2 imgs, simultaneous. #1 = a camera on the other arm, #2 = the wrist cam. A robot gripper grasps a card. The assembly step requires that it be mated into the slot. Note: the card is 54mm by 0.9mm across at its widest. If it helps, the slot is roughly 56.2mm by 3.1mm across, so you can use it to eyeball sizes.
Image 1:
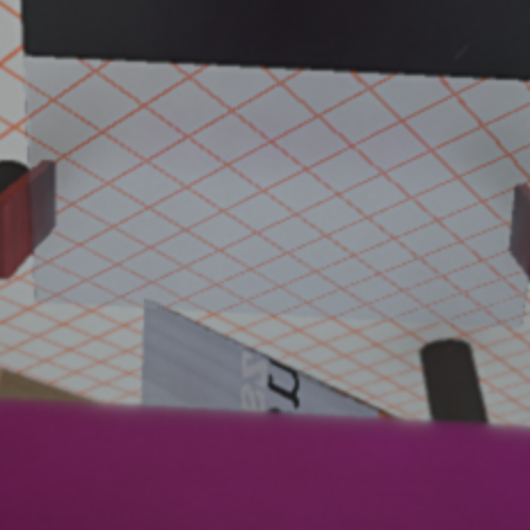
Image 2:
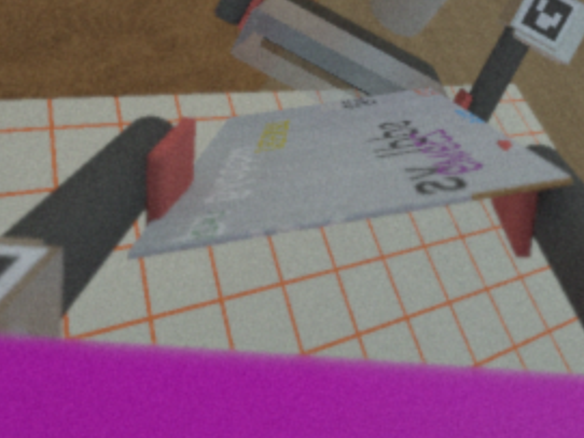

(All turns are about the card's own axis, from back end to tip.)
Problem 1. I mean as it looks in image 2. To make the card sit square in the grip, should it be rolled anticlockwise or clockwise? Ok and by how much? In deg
Clockwise, 12.0 degrees
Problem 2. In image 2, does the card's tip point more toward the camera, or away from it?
Away
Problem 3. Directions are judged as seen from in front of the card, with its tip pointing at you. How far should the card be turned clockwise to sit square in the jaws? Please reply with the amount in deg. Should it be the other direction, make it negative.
-12.0
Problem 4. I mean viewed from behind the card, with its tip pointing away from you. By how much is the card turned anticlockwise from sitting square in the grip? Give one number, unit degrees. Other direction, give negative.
12.0
